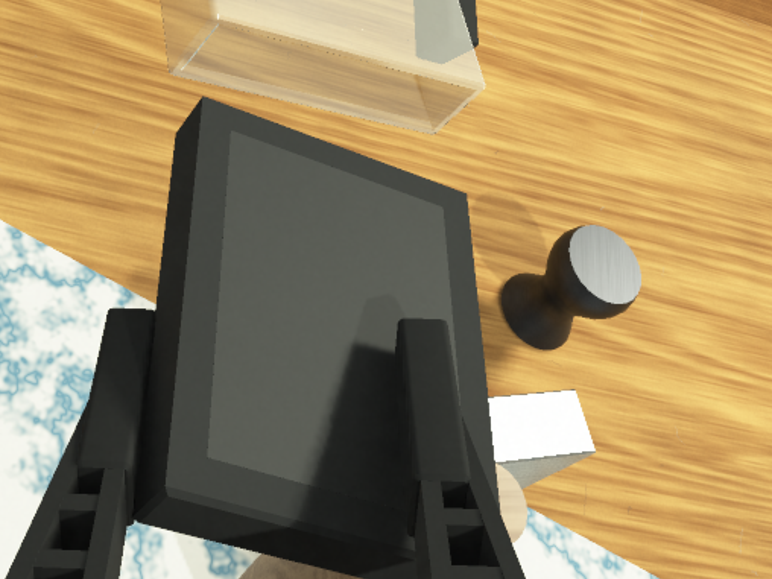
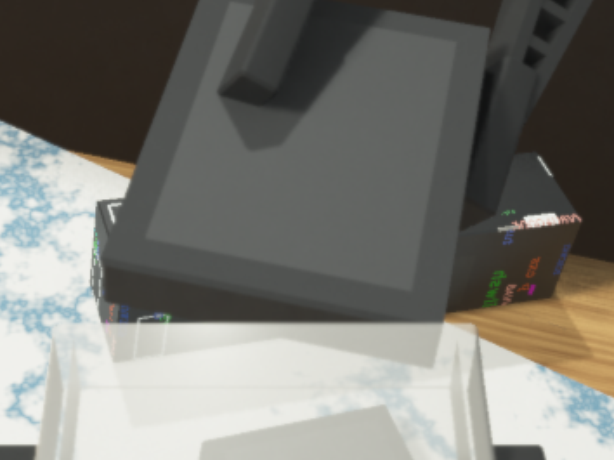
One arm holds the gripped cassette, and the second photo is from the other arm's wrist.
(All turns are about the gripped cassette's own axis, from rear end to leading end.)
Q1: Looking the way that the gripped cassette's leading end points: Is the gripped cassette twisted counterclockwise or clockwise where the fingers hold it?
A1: Clockwise
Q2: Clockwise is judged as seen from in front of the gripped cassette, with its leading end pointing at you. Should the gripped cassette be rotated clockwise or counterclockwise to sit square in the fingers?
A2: Clockwise
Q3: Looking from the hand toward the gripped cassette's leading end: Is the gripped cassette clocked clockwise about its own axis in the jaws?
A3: Yes
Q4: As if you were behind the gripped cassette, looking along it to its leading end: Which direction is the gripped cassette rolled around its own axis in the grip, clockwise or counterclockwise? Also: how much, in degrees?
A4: Clockwise, 27 degrees
